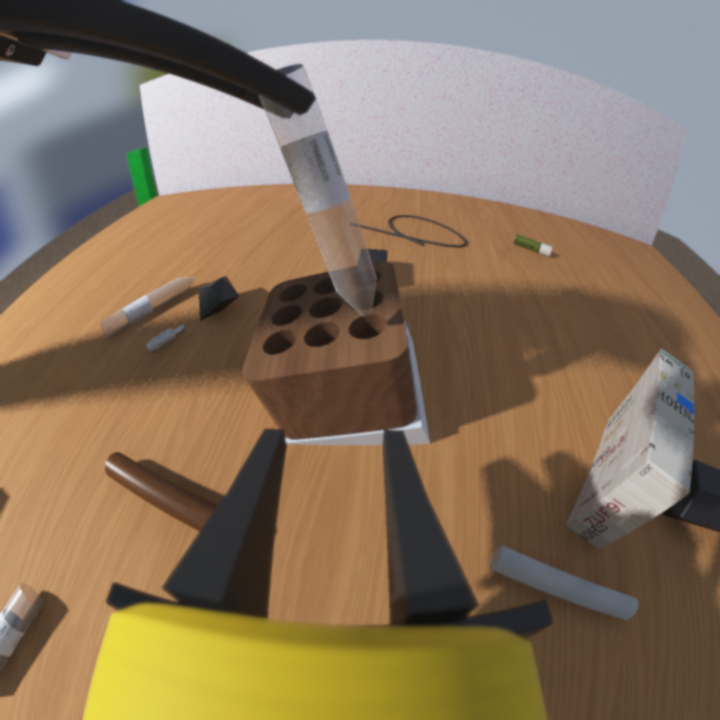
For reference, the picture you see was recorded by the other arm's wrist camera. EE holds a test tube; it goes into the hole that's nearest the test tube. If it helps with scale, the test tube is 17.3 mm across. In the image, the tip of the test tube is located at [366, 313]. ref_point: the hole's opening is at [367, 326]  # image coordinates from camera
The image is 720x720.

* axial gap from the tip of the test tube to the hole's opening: 9.7 mm
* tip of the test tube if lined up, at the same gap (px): [362, 309]
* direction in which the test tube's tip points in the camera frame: [0.29, 0.71, 0.64]

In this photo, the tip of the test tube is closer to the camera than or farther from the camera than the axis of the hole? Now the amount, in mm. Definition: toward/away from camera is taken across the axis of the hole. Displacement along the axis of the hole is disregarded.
closer, 3.5 mm

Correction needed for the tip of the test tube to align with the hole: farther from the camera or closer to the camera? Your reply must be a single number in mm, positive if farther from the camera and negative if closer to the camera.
3.5
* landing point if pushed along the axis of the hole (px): [370, 330]
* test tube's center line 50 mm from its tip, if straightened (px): [338, 205]
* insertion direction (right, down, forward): [0.21, 0.70, 0.69]

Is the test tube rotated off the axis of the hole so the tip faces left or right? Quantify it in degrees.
right, 4°

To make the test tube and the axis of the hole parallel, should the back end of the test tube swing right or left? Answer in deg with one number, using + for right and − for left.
4

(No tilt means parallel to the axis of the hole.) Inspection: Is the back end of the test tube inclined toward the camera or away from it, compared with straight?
The back end is inclined 3° away from the camera.
